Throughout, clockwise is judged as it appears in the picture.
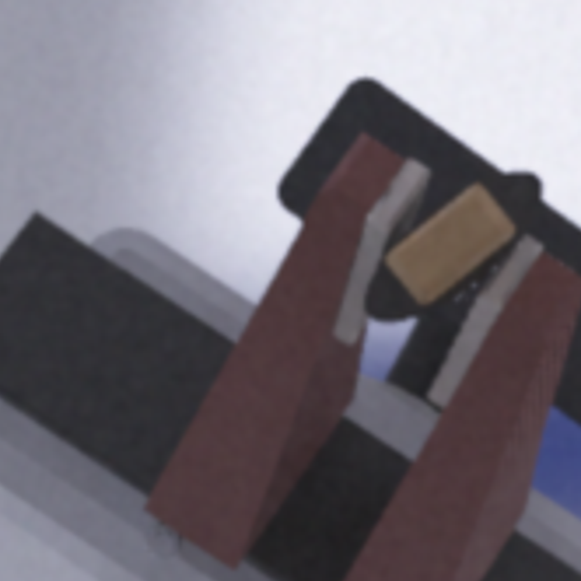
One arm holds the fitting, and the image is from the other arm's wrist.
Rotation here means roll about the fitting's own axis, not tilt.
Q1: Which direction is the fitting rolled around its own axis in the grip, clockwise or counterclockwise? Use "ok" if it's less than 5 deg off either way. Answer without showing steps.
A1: Clockwise
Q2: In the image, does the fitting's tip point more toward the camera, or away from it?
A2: Toward
